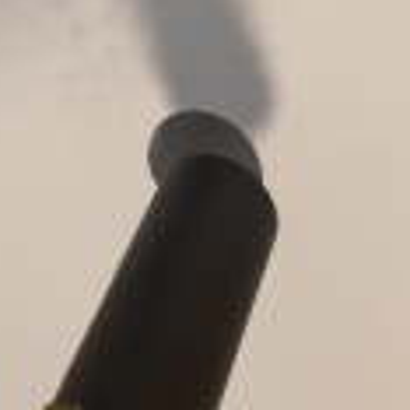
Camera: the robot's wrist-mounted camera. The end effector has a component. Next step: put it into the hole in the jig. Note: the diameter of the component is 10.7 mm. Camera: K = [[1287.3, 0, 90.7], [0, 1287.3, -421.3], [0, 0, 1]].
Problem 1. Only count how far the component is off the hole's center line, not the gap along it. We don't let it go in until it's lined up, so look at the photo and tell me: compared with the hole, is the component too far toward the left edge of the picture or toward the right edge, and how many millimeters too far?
Toward the right edge, 3 mm
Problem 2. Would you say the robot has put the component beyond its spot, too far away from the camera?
No
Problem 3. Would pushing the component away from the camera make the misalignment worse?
No
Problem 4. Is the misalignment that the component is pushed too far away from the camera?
No
